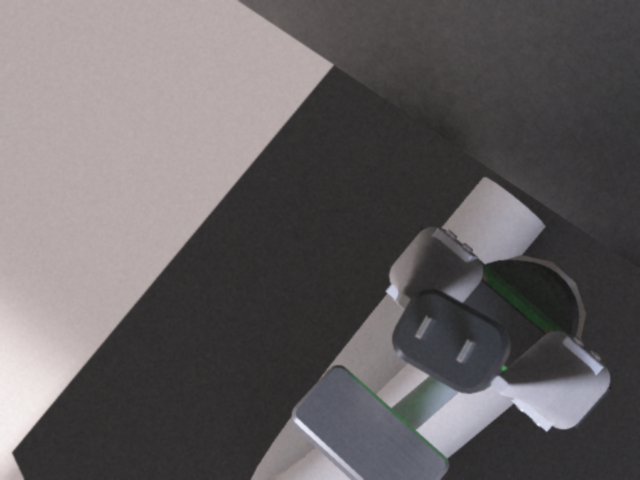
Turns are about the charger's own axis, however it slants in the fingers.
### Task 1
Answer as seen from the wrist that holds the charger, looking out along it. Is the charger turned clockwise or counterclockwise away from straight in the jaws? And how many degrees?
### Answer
Clockwise, 11°
